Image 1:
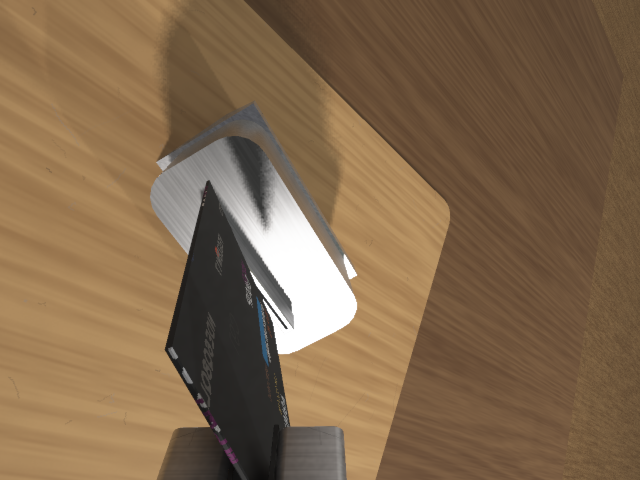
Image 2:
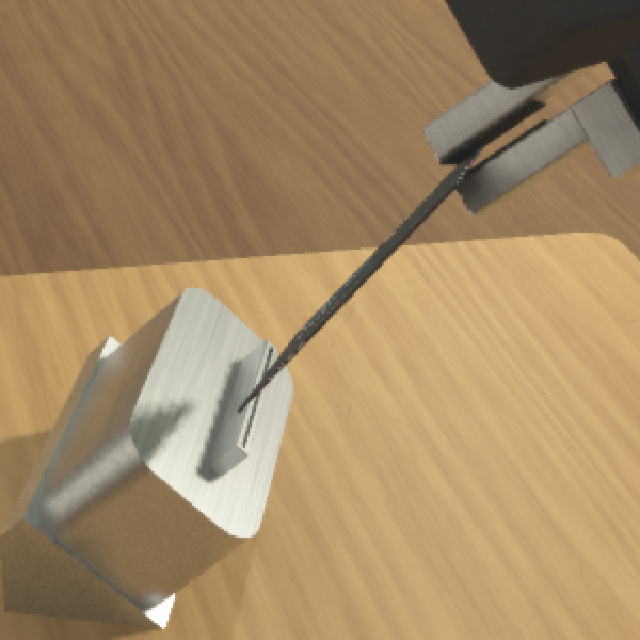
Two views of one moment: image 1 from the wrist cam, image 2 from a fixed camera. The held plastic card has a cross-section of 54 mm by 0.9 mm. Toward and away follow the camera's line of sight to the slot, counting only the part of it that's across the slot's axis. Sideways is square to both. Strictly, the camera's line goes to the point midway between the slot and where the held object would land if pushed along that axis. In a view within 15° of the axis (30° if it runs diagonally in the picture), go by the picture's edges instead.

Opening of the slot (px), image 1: [250, 279]
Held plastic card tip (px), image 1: [242, 257]
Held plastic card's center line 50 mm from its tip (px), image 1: [247, 346]
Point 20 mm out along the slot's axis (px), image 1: [246, 309]
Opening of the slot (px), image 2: [258, 394]
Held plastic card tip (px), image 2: [269, 371]
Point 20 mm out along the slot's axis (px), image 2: [307, 355]
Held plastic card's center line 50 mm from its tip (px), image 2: [386, 249]
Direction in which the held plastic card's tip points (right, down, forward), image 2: [-0.67, 0.61, 0.42]
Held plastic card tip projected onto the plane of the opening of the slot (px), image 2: [227, 404]
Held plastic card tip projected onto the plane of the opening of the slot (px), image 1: [246, 236]

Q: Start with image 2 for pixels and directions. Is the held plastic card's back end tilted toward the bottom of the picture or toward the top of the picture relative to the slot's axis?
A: Up

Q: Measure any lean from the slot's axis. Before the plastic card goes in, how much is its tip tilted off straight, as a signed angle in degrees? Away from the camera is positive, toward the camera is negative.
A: +2°

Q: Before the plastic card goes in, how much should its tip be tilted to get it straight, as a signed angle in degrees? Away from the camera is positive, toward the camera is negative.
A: -2°

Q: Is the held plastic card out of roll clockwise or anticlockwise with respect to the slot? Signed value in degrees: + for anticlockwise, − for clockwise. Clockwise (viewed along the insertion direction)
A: -11

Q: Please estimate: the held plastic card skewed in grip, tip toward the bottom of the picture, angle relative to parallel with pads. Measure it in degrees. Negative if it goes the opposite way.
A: 10

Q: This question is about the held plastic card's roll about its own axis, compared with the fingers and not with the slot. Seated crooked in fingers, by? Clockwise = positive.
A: -18°

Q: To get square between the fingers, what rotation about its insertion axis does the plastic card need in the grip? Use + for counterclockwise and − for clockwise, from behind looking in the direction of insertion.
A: -18°

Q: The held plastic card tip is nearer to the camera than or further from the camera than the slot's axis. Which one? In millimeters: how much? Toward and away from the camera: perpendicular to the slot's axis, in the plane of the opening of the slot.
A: Nearer, 17.7 mm

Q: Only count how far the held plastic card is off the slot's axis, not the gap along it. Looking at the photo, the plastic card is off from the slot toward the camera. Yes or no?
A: Yes

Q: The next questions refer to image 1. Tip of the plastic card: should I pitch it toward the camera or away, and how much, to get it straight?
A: Toward, 5°

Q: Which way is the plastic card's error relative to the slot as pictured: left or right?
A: Left

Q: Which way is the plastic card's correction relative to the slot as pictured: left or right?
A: Right

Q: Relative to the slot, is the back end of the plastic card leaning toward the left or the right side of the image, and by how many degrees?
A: Toward the right side, 5 degrees

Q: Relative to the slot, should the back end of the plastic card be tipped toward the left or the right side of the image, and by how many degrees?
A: Toward the left side, 5 degrees
